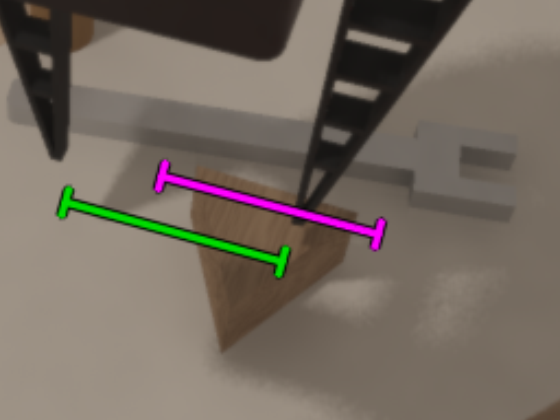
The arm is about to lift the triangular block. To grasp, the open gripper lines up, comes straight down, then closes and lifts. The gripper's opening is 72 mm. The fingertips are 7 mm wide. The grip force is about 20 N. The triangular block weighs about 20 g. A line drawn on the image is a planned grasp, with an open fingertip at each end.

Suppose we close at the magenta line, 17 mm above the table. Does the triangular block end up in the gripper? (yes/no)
yes
